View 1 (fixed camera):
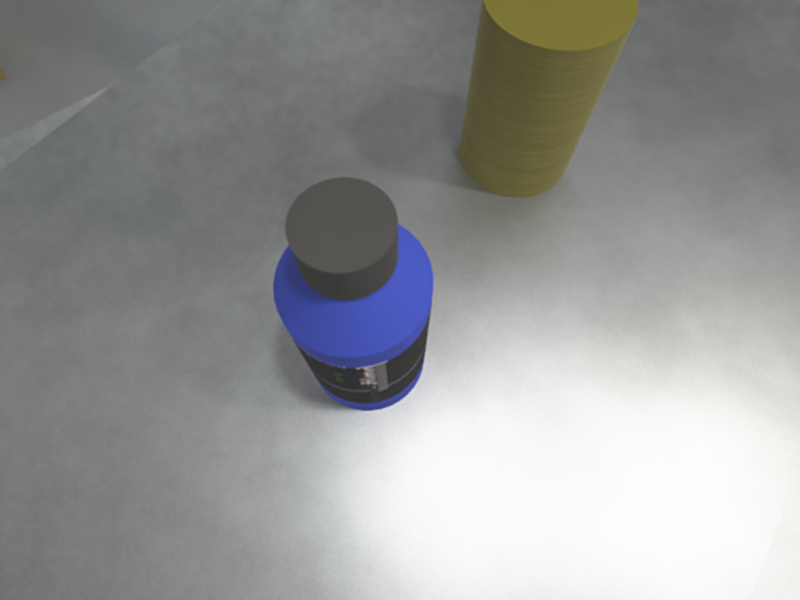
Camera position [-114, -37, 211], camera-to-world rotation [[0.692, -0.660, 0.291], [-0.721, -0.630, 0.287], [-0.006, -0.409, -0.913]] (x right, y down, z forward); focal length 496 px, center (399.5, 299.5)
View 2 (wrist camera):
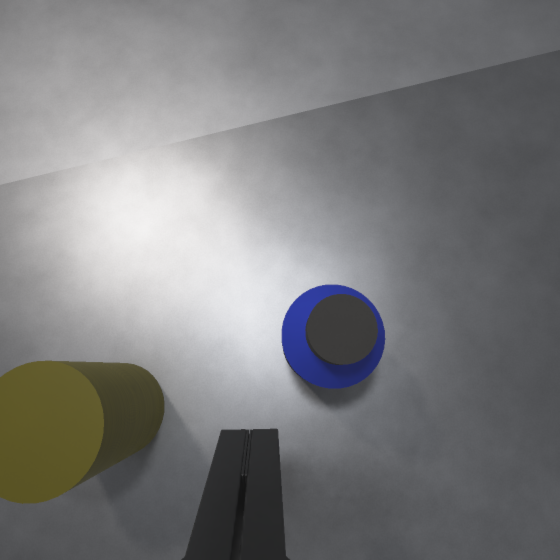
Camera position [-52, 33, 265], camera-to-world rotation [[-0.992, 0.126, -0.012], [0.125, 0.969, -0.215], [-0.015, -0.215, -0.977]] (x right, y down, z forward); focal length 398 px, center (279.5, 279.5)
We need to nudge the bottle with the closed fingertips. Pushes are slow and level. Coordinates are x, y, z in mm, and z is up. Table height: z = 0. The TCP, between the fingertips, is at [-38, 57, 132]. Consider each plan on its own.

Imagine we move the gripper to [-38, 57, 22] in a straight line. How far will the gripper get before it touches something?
All the way

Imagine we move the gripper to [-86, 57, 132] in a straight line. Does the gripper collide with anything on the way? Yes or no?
No
